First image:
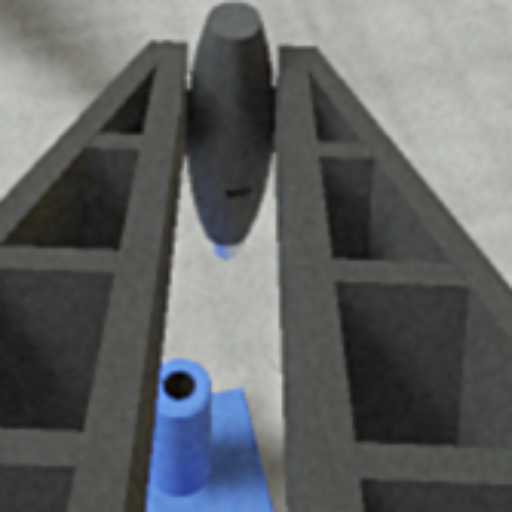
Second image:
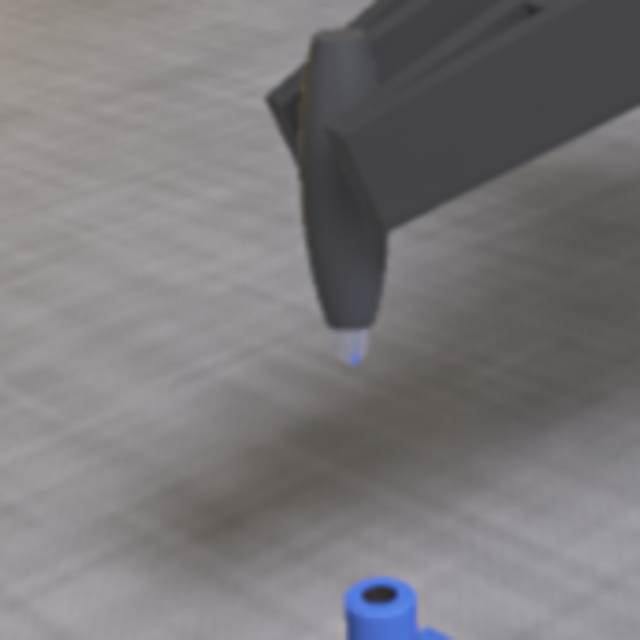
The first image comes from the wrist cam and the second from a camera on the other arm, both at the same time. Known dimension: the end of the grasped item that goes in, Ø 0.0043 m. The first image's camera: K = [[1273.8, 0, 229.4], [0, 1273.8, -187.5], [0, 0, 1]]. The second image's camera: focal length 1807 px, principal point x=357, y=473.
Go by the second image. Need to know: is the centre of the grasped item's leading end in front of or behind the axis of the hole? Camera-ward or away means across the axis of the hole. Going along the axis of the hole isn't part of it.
Behind
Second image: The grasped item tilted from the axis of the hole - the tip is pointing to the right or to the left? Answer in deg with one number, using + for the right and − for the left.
-1.5
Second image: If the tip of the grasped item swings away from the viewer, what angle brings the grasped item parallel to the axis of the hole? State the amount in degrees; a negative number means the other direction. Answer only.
1.9
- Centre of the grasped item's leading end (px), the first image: x=225, y=252
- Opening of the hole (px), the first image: x=179, y=385
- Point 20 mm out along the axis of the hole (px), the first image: x=177, y=285
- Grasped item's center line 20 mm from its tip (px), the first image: x=230, y=135
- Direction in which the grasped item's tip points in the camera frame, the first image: [-0.03, 0.83, 0.55]
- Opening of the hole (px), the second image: x=379, y=594
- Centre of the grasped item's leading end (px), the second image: x=352, y=359
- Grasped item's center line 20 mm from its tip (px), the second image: x=345, y=191
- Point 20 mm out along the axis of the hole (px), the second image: x=369, y=447
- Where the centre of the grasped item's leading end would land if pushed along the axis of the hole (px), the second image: x=367, y=568
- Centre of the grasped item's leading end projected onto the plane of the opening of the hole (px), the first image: x=224, y=398
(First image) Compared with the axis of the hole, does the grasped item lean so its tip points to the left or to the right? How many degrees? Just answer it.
0.9 degrees left
